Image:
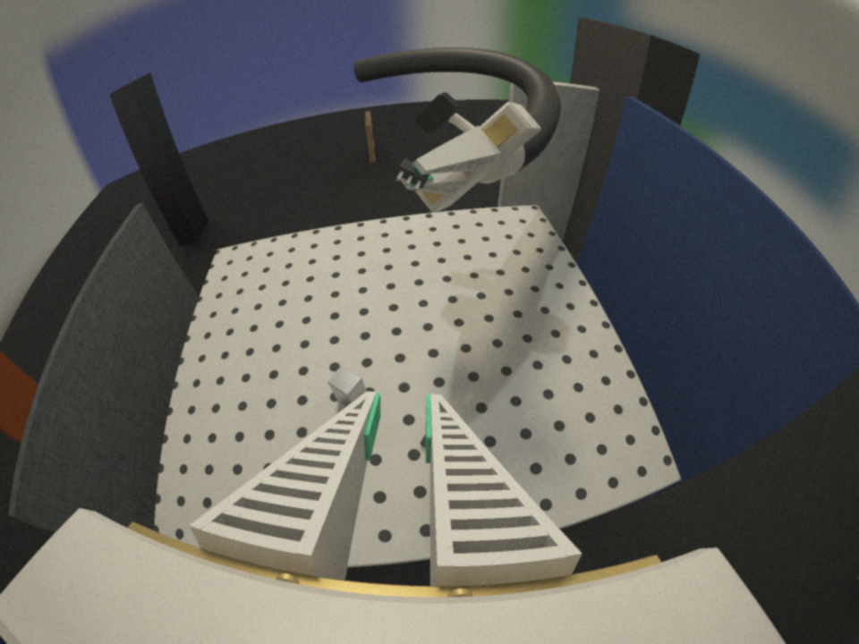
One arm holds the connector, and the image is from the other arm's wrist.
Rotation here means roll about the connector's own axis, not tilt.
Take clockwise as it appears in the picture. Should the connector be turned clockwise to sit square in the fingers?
yes
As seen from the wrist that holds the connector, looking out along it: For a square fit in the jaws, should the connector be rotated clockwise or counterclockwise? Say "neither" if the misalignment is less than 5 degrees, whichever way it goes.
counterclockwise
